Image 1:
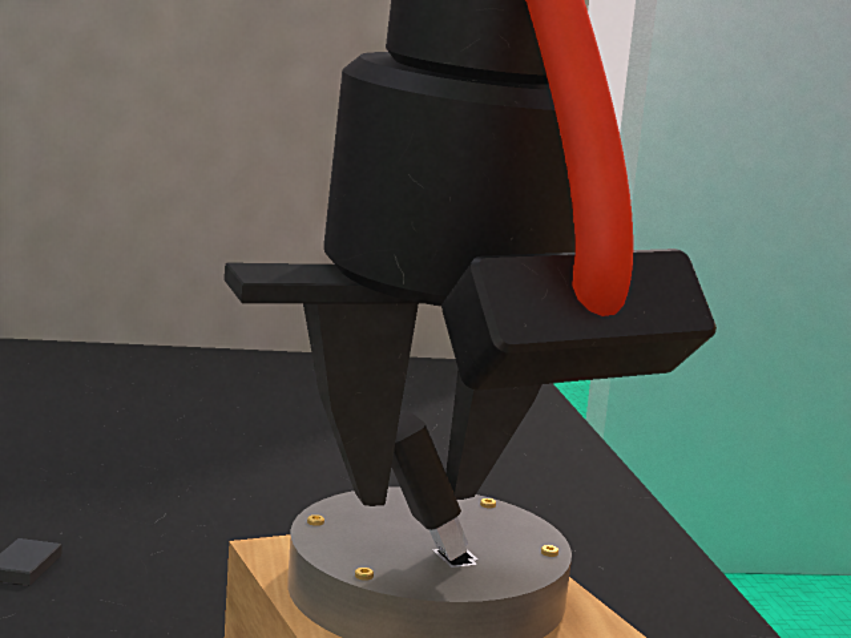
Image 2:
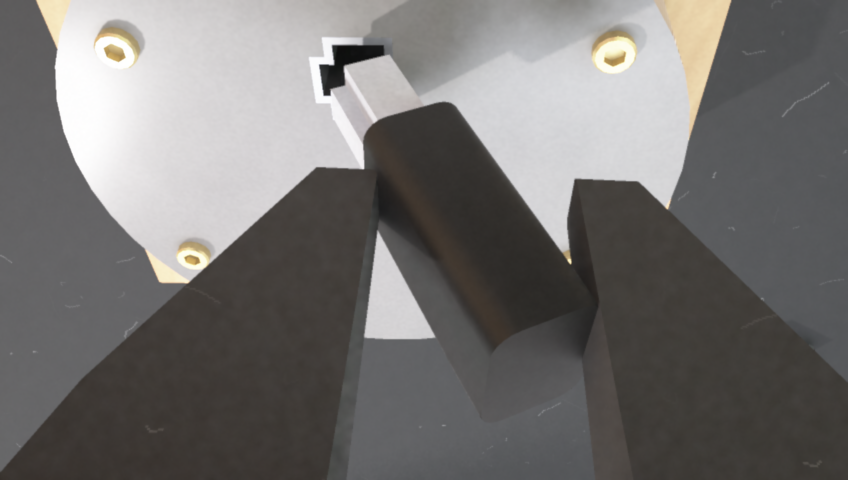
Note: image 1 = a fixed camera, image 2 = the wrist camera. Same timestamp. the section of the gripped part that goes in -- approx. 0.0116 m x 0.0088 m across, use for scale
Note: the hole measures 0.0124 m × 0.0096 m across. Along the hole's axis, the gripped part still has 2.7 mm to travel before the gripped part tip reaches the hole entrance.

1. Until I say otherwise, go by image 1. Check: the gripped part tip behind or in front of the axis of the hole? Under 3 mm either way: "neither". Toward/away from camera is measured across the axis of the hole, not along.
neither
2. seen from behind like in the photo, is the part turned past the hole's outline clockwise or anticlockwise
clockwise
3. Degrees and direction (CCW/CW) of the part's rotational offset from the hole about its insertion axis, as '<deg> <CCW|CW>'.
2 CW
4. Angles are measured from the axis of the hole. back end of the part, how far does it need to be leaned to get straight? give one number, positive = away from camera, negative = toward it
+12°
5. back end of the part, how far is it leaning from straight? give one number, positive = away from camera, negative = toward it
-12°
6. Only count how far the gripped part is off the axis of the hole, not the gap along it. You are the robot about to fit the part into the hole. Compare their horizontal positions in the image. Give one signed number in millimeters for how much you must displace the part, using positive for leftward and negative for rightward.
-1.1 mm
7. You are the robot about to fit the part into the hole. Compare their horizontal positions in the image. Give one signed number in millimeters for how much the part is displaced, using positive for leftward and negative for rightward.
+1.1 mm
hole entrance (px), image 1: (454, 557)
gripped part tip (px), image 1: (451, 549)
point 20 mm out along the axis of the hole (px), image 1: (459, 501)
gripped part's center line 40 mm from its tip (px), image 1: (410, 451)
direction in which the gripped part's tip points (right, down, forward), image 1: [0.34, 0.87, 0.36]
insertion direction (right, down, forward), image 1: [-0.08, 0.97, 0.21]
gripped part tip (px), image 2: (367, 92)
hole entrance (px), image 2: (361, 80)
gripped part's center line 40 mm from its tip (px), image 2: (498, 301)
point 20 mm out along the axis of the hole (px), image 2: (345, 176)
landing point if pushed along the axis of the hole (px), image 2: (369, 81)
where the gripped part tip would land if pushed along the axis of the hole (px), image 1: (451, 557)
